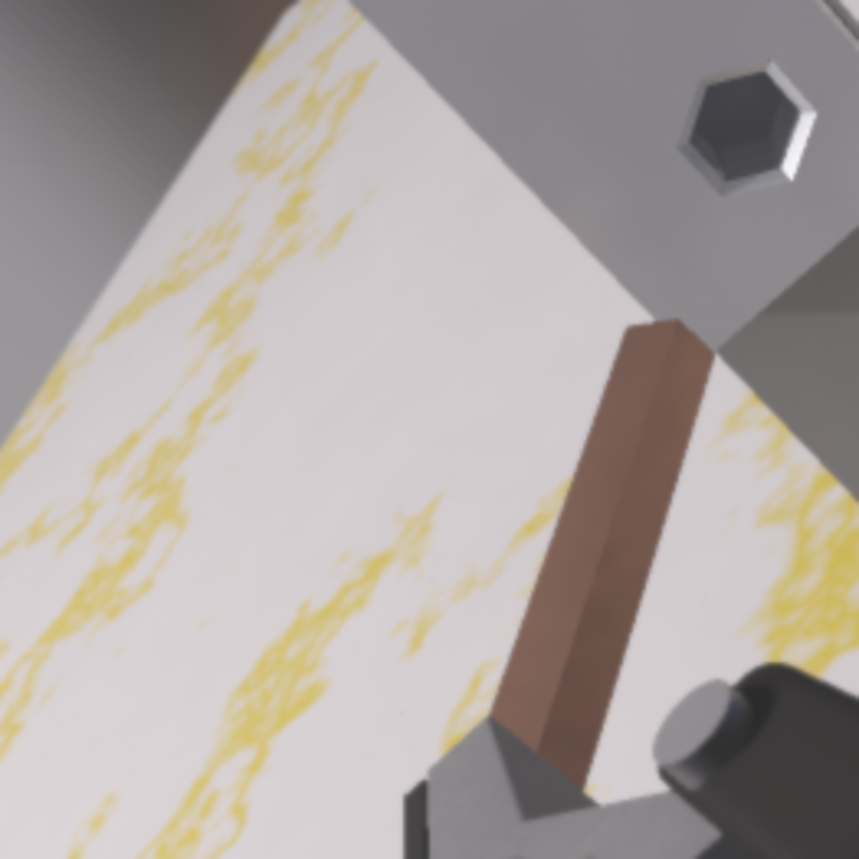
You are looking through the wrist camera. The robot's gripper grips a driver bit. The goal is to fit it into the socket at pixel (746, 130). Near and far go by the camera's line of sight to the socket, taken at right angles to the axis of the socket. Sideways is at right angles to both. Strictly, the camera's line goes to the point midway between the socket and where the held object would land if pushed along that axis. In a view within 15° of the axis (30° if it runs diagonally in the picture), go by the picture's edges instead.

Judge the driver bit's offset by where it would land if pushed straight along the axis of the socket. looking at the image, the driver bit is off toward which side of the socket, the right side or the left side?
the left side

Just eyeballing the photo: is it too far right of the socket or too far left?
It's too far left.

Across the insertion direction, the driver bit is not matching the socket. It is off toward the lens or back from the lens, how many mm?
Back from the lens, 10.4 mm.

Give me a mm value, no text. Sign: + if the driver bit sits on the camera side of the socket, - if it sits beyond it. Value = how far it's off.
-10.4

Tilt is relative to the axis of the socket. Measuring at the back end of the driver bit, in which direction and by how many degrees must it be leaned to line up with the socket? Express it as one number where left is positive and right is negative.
-18.3°

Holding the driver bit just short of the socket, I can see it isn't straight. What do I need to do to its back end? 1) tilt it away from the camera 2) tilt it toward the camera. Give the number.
2

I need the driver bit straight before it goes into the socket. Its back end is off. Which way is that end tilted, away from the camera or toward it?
Away from the camera.
